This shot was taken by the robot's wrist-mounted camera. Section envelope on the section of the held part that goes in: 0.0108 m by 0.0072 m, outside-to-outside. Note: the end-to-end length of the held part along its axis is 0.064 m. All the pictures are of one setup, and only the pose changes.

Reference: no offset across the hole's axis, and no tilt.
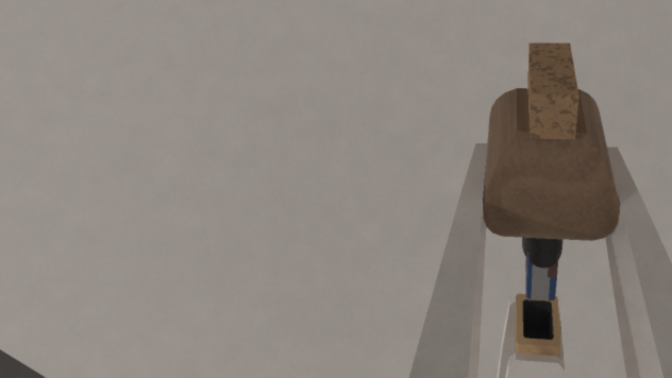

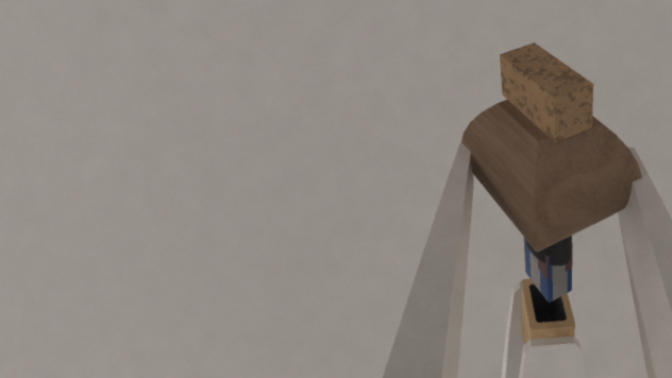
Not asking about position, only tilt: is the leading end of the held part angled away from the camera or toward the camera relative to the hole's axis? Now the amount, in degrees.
Away, 1°

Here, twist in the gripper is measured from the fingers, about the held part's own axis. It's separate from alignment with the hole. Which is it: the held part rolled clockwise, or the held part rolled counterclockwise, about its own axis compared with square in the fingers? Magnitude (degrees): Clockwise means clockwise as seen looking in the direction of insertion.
Counterclockwise, 32°

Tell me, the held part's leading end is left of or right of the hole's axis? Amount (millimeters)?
Right, 0.1 mm

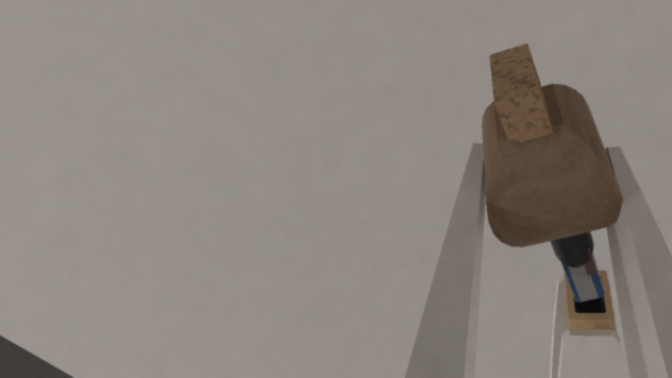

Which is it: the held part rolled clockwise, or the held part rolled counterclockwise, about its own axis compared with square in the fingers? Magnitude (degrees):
Counterclockwise, 5°

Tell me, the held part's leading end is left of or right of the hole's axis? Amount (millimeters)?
Left, 0.4 mm

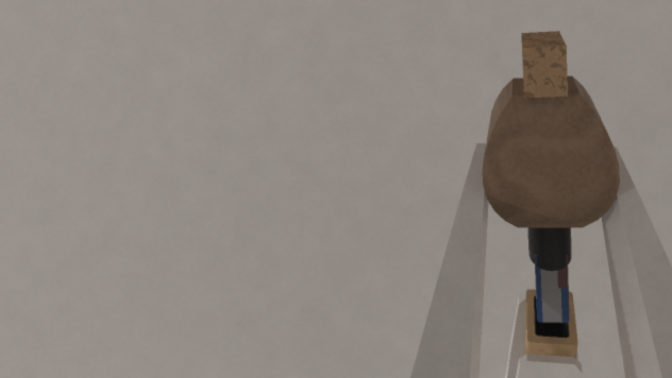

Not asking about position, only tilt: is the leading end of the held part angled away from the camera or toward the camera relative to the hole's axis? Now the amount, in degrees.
Toward, 14°

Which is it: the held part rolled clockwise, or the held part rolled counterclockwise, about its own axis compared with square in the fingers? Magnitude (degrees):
0°

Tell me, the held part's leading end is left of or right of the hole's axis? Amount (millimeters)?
Right, 0.2 mm

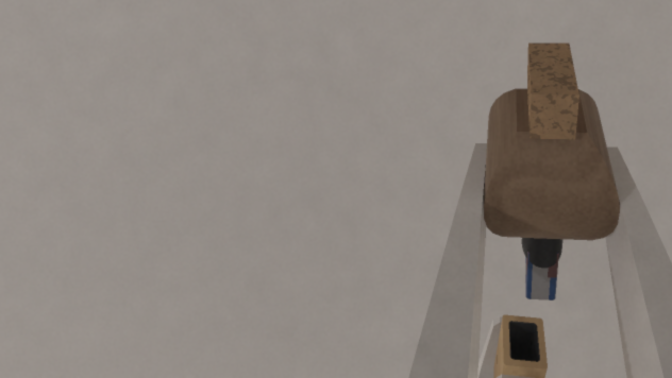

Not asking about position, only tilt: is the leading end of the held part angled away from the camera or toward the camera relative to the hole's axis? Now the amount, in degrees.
Away, 4°

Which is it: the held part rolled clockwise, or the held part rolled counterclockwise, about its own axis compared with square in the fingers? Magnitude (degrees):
Counterclockwise, 1°

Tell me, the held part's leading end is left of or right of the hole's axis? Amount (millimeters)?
Right, 0.9 mm
